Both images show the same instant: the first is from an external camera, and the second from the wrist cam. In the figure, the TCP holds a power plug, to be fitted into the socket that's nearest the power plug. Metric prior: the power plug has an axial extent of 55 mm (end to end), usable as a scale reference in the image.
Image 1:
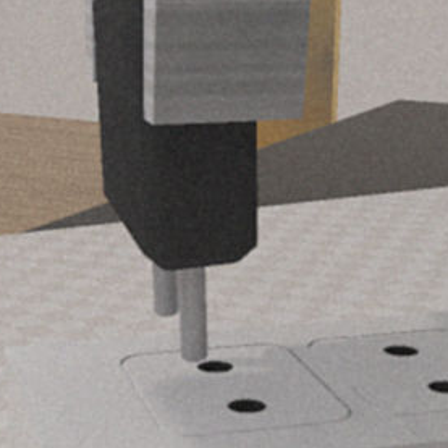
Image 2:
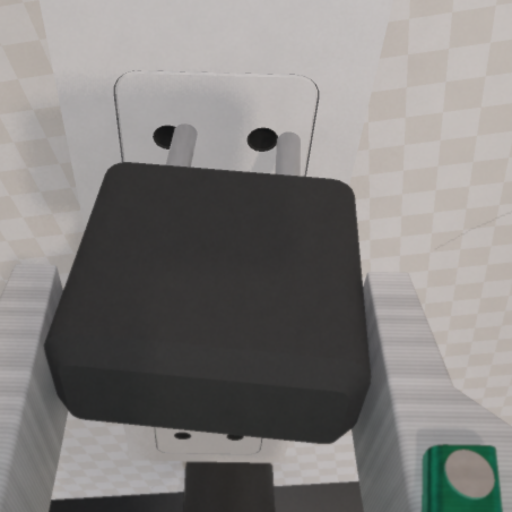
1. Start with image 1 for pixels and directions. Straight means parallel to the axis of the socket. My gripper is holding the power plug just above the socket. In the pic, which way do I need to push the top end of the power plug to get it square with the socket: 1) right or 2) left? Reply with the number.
1
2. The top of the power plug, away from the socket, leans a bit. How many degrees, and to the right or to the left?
2° to the left
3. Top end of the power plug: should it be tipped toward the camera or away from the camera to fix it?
away
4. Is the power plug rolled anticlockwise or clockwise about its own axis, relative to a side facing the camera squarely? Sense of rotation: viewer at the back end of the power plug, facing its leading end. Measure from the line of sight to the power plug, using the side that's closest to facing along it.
Anticlockwise
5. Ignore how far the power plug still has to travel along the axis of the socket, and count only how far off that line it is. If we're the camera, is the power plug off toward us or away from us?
away from us
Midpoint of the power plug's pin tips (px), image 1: (180,334)
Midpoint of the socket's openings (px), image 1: (230,385)
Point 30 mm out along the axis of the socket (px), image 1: (232,209)
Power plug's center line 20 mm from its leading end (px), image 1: (175,220)
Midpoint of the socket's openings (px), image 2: (215,138)
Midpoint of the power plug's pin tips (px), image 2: (237,135)
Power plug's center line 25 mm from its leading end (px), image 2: (225,231)
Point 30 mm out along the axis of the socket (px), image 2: (213,252)
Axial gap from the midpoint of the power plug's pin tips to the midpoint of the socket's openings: 8.3 mm
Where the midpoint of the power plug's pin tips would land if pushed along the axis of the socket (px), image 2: (236,108)
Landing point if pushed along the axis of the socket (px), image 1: (180,381)
